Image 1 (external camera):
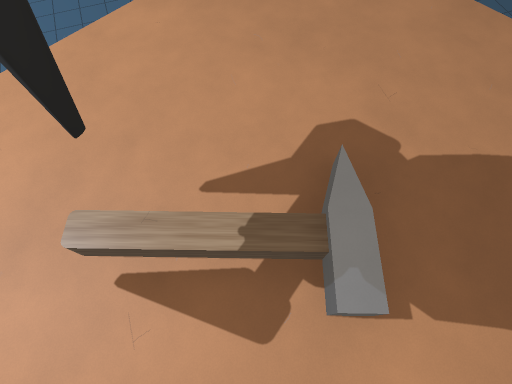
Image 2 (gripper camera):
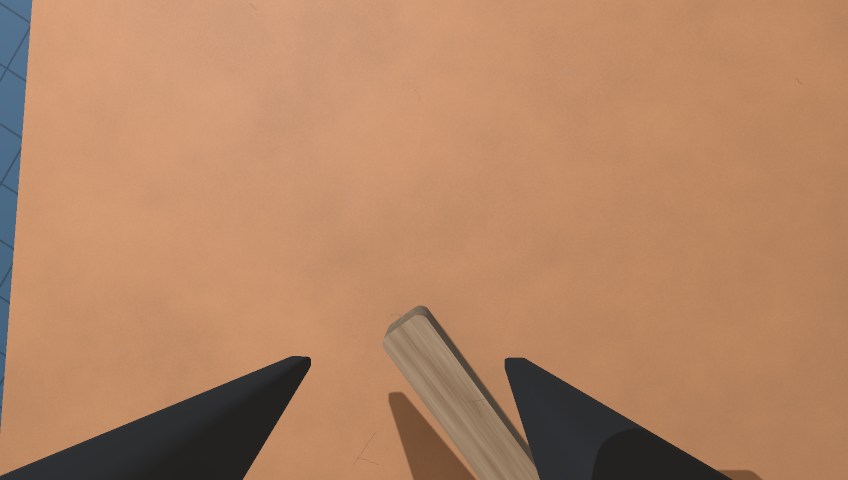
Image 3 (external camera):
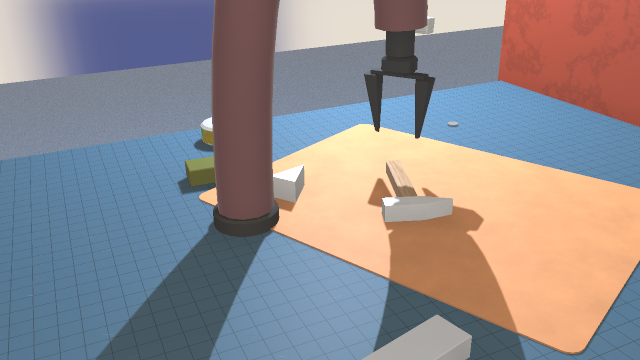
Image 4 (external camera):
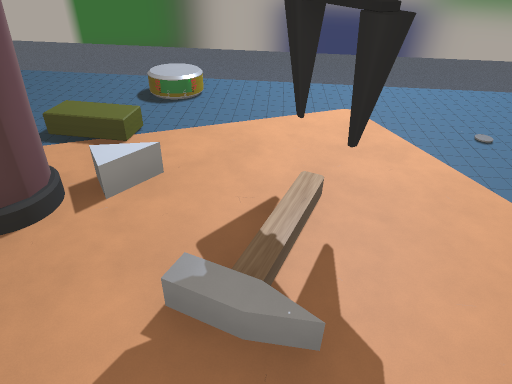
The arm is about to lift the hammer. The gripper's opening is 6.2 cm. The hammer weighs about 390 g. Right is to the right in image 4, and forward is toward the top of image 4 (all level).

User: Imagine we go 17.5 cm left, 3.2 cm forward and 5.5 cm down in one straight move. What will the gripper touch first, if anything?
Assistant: Nothing
